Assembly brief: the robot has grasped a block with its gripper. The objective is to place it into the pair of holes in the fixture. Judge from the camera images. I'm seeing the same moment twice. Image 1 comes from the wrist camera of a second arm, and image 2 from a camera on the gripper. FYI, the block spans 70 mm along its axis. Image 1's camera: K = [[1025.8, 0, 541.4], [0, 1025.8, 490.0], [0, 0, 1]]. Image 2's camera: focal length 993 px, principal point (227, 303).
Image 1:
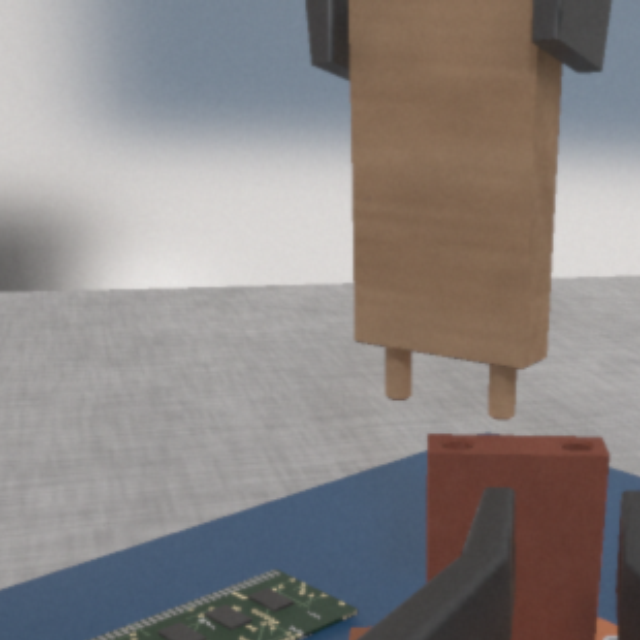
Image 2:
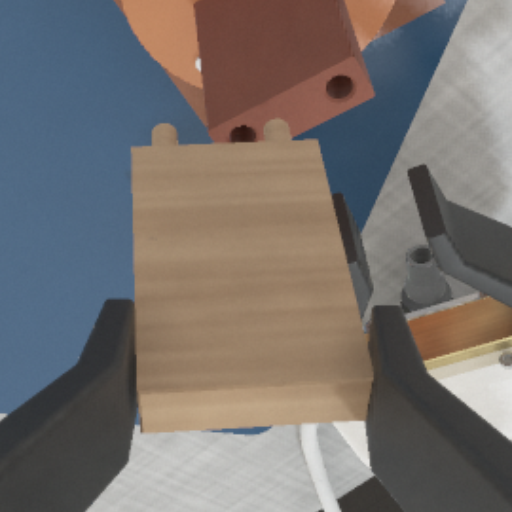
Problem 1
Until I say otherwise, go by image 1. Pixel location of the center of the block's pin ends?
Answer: (448, 407)

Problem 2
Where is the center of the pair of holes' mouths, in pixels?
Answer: (517, 444)

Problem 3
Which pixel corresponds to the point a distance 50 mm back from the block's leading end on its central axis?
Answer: (453, 126)

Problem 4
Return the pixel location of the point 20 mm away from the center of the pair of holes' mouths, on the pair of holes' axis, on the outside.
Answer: (522, 338)

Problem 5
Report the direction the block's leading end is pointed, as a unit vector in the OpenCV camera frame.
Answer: [-0.05, 0.93, 0.36]

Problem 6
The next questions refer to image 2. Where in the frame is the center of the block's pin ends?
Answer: (220, 129)

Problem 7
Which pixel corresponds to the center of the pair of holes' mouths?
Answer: (290, 113)

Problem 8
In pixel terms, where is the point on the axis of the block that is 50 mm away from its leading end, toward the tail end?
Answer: (243, 311)

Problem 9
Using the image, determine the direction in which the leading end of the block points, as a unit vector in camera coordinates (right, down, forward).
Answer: [-0.08, -0.71, 0.69]

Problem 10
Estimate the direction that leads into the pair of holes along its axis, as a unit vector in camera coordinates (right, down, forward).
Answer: [-0.08, -0.71, 0.69]

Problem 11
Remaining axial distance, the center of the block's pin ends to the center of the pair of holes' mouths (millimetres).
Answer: 5 mm

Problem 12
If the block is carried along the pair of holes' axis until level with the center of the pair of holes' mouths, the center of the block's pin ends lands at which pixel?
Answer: (218, 116)

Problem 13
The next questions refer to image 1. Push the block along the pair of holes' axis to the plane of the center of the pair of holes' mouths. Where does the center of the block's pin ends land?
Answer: (448, 430)

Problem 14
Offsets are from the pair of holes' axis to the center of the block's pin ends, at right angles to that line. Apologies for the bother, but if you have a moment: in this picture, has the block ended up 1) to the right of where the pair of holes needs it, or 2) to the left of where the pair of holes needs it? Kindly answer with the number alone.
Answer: 2

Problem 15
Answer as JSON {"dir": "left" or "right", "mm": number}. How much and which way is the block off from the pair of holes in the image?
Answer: {"dir": "left", "mm": 13}

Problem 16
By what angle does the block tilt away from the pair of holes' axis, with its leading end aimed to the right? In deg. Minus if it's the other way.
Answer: 0

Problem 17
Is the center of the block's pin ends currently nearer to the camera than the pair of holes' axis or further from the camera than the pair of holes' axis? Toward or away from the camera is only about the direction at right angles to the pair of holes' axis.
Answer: further

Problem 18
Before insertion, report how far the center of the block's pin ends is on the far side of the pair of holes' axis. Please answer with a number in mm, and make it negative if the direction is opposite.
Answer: 7

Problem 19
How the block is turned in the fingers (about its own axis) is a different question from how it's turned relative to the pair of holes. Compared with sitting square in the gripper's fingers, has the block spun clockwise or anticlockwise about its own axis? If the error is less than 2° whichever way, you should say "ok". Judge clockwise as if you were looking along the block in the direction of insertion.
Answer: ok

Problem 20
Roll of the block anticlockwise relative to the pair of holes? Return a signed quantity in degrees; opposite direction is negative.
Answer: -30
